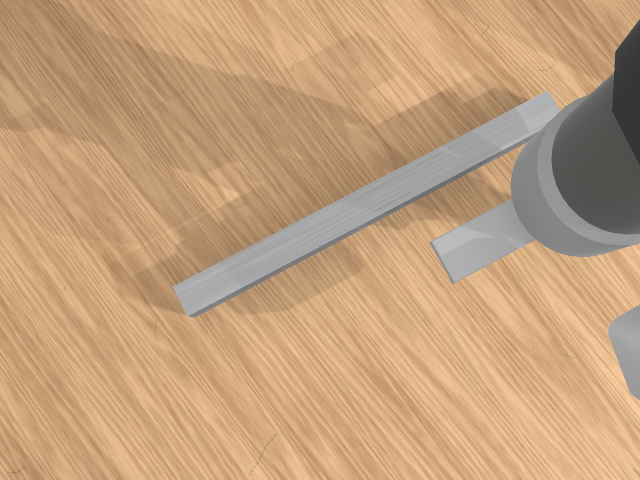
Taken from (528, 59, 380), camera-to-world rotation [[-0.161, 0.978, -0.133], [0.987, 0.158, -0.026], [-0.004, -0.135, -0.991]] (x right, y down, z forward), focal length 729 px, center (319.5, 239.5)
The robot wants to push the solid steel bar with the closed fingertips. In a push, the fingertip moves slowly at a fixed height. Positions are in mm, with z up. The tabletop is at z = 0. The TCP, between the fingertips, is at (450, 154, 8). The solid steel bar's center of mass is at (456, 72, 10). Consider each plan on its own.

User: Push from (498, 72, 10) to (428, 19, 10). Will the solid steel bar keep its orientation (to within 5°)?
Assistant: No.

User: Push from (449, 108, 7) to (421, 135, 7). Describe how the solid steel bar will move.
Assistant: It slides along with almost no turn.
